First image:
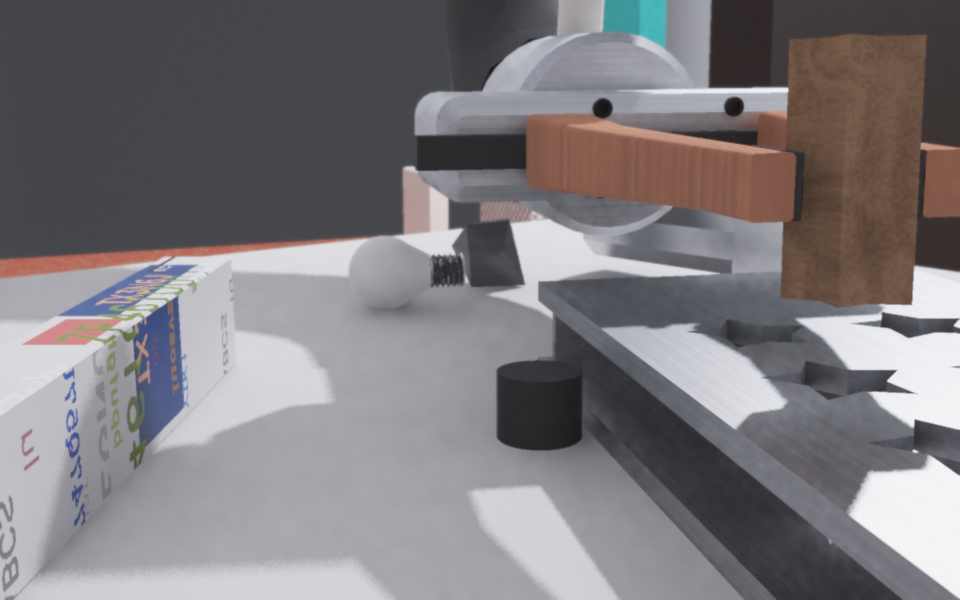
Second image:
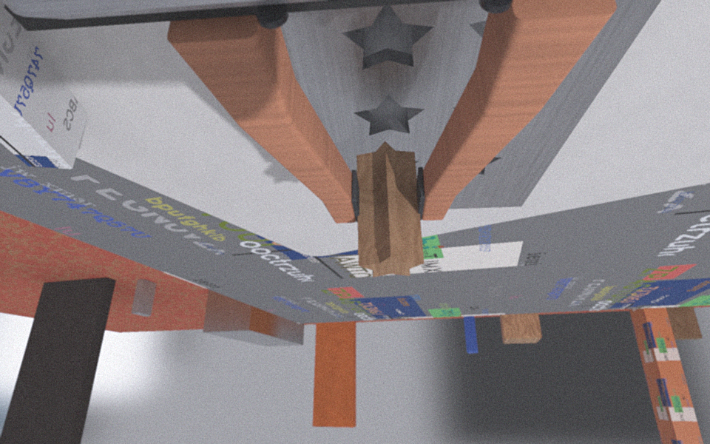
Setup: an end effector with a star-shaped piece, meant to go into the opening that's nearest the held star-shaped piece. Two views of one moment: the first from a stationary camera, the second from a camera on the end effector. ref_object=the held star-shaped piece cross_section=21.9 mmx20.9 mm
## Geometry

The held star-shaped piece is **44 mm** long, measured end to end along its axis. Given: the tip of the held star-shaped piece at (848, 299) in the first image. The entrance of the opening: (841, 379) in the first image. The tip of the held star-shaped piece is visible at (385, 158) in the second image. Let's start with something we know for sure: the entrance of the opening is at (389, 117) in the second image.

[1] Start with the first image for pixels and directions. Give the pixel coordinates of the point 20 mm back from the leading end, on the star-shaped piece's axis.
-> (853, 183)

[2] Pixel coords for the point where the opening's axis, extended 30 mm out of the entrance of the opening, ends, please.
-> (850, 214)

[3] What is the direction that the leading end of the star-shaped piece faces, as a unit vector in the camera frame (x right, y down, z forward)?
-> [0.00, 0.99, 0.14]

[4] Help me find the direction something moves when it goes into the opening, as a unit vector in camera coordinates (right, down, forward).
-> [0.01, 0.98, 0.19]

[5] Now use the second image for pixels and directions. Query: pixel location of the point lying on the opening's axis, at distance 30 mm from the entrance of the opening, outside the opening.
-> (391, 186)

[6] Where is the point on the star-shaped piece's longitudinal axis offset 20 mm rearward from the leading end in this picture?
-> (387, 204)

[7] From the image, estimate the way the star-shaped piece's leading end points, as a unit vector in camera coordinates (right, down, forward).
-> [-0.01, -0.90, 0.43]

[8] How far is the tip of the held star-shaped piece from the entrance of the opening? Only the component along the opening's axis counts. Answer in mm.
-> 16 mm

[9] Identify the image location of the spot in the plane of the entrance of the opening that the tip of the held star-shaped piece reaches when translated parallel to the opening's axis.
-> (384, 124)

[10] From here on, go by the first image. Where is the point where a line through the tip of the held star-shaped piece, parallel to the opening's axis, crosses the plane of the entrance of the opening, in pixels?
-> (843, 386)

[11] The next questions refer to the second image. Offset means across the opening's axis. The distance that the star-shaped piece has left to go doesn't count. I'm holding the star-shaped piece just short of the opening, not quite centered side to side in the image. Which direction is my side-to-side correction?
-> Rightward.

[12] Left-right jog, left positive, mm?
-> -2 mm

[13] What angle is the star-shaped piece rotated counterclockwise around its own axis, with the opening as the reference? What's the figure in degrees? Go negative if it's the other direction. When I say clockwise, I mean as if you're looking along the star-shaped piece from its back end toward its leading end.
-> 0

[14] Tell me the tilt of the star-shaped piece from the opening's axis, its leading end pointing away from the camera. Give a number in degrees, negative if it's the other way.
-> 3

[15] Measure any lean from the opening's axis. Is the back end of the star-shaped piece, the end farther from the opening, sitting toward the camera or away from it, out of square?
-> Toward the camera

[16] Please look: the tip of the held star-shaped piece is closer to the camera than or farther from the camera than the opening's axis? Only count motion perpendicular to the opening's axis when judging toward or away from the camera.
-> farther

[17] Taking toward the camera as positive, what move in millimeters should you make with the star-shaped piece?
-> 4 mm

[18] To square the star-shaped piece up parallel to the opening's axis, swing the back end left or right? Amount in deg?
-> 1 deg left

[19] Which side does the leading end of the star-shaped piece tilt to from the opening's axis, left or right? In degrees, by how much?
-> 1 deg left
